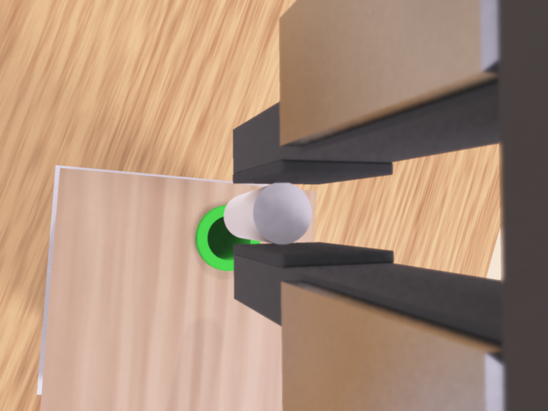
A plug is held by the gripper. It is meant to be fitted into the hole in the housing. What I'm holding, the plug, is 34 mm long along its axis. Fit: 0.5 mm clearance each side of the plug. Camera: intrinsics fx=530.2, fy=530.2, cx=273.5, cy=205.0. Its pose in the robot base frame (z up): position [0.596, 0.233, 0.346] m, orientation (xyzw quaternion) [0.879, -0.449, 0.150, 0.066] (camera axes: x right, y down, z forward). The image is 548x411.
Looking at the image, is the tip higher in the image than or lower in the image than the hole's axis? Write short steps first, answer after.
Tip at (245, 216), hole at (229, 238)
Gap along the axis ≈ 19.5 mm
Pushed straight in, it lands at (229, 216)
Its miss has a component of 21.7 px up in the image
Scale that way ≈ 2.98 px/mm
Offset = 21.7 / 2.98 = 7.3 mm
Answer: Higher
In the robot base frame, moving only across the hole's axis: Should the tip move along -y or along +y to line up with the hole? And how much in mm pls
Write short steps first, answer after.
Move right ≈ -0.1 mm, along [0.58, -0.81, 0.00]
Move down in the image ≈ 7.3 mm, along [-0.81, -0.58, 0.00]
y: -0.1 × -0.81 + 7.3 × -0.58 = -4.2 mm
Answer: 4.2 mm -y
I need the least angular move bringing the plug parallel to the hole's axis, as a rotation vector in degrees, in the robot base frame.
[1, -1, 0]
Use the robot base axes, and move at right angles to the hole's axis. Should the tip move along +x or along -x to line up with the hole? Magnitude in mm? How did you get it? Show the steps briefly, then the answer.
Move right ≈ -0.1 mm, along [0.58, -0.81, 0.00]
Move down in the image ≈ 7.3 mm, along [-0.81, -0.58, 0.00]
x: -0.1 × 0.58 + 7.3 × -0.81 = -6.0 mm
Answer: 6.0 mm -x
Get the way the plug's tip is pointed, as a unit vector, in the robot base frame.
[-0.02, -0.02, -1.00]
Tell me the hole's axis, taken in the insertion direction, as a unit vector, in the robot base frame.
[0.00, 0.00, -1.00]
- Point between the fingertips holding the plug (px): (277, 213)
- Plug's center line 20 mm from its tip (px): (265, 214)
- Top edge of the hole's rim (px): (229, 215)
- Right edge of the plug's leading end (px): (266, 216)
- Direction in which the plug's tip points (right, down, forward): [-0.32, 0.04, 0.95]
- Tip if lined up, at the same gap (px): (245, 240)
